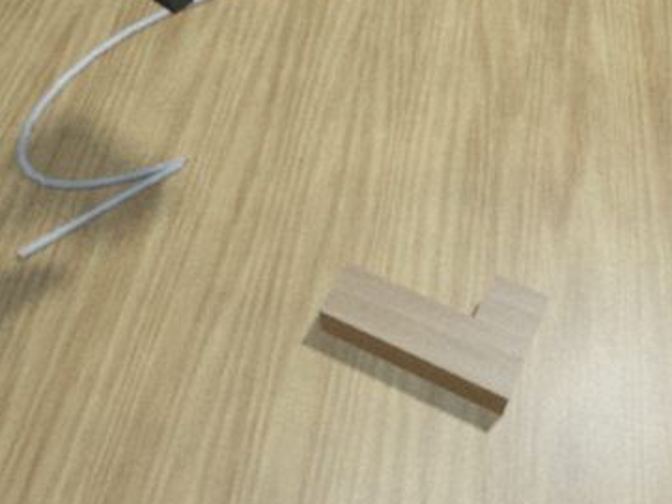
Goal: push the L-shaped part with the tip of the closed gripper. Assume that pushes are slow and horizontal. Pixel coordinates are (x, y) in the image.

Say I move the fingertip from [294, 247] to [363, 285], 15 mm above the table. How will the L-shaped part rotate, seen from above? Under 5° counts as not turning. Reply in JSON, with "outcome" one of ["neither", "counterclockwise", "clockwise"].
{"outcome": "neither"}
